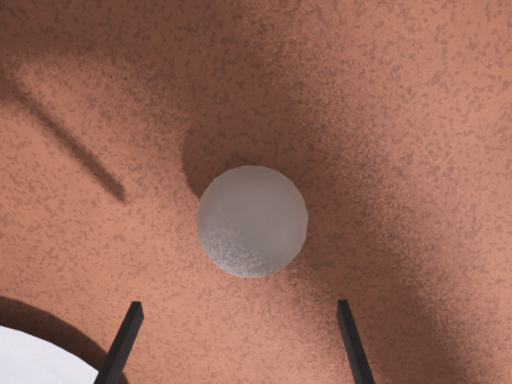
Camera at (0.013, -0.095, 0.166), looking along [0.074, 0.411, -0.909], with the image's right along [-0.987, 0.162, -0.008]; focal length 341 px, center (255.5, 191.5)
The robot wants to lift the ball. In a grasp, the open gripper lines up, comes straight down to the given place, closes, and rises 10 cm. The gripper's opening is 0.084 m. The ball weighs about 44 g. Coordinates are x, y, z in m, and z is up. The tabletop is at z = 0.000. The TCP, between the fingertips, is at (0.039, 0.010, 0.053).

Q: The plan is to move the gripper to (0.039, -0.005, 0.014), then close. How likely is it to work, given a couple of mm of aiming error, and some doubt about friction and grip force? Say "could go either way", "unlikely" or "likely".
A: could go either way

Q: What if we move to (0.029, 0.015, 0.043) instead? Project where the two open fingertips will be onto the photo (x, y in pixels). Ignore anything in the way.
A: (172, 298) and (353, 297)

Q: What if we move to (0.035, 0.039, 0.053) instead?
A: (169, 355) and (349, 354)

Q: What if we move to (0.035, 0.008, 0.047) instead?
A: (154, 294) and (342, 293)

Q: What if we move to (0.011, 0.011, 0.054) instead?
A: (204, 305) and (402, 303)

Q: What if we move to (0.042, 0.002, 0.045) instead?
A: (134, 284) and (323, 282)

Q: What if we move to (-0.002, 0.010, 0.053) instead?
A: (234, 298) and (433, 296)
